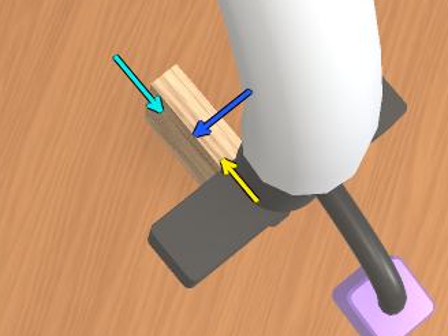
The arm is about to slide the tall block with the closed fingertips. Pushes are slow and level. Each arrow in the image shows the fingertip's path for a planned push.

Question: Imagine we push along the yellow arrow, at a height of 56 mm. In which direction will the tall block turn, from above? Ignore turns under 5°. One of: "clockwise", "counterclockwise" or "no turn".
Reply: no turn
